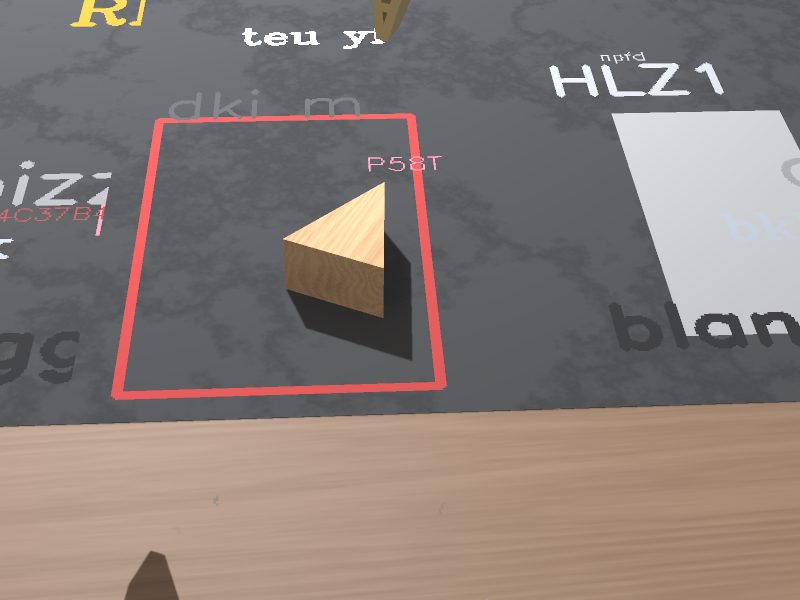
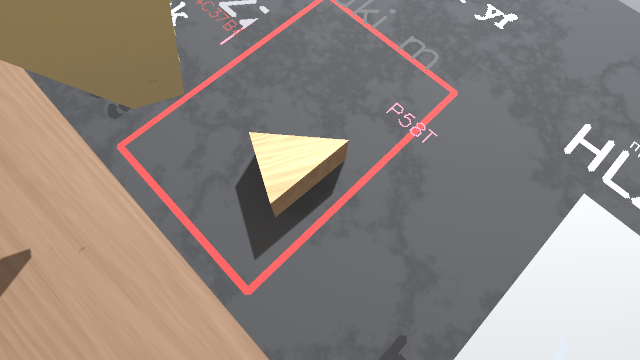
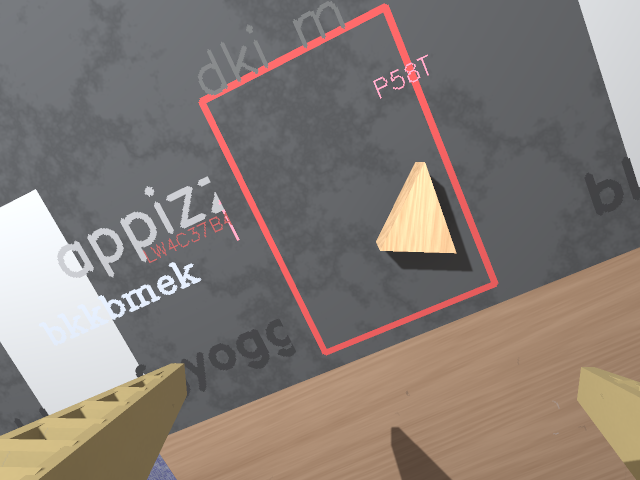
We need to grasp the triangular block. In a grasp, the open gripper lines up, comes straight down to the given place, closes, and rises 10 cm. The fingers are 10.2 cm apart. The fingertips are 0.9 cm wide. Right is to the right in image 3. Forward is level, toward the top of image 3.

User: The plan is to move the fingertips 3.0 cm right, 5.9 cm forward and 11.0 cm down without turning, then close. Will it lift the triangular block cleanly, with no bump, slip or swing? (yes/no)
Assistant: yes
